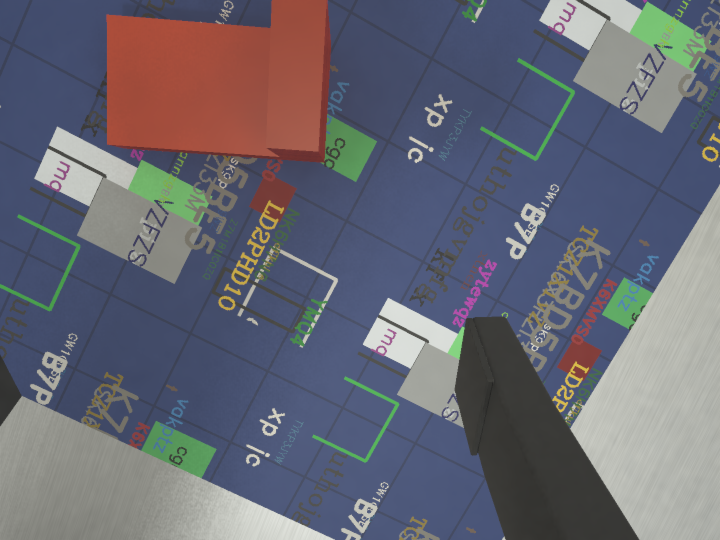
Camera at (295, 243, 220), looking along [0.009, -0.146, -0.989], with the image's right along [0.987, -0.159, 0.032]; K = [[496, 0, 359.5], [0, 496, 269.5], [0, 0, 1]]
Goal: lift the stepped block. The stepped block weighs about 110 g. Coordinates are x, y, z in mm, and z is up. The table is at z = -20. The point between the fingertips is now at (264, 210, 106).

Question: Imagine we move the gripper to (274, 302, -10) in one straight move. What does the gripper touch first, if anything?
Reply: The stepped block

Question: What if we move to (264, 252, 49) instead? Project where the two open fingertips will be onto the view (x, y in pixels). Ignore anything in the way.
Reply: (87, 188) and (405, 187)
